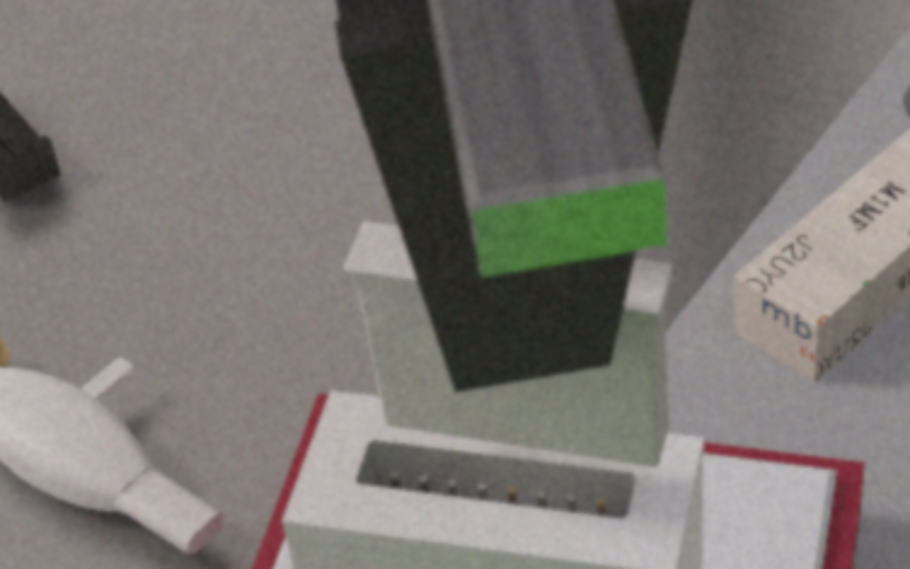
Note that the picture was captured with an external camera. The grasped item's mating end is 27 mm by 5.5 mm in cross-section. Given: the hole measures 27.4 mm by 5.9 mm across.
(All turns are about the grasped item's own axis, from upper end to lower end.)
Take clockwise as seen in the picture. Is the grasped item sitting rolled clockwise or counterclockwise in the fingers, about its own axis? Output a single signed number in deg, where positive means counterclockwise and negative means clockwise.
-24
